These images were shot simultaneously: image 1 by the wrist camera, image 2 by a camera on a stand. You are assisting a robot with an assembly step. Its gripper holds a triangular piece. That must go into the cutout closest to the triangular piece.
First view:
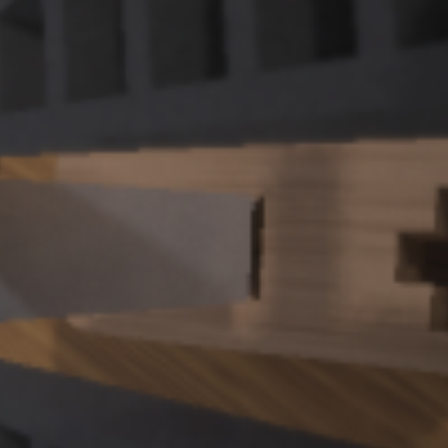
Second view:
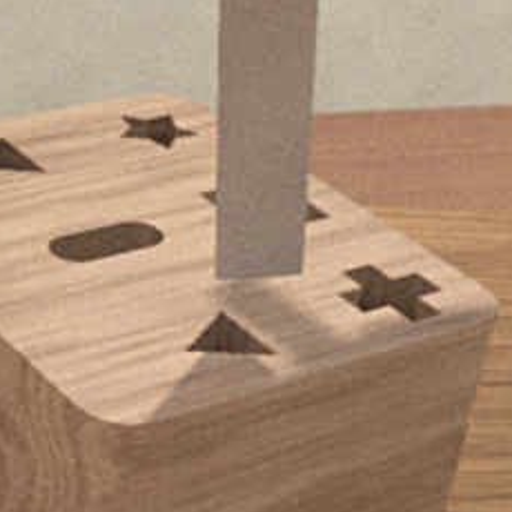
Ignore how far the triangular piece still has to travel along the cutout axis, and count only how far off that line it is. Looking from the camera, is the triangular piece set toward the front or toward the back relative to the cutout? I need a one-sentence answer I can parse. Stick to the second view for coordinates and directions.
It is set toward the back.
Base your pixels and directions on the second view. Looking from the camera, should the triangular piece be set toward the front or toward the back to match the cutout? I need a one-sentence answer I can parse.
It should be set toward the front.
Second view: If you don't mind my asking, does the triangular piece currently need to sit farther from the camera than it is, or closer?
closer
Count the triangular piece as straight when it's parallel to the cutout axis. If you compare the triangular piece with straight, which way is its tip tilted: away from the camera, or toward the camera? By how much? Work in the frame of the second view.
Away from the camera, 9 degrees
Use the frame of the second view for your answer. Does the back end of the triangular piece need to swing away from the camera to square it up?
Yes
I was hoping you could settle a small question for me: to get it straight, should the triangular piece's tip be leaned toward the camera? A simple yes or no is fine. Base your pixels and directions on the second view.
Yes
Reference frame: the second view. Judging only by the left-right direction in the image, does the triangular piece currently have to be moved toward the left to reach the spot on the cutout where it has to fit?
Yes
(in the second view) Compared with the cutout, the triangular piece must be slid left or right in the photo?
Left
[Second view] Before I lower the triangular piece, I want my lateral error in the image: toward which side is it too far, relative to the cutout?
The right.
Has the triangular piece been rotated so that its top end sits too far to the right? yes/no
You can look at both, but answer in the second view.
no
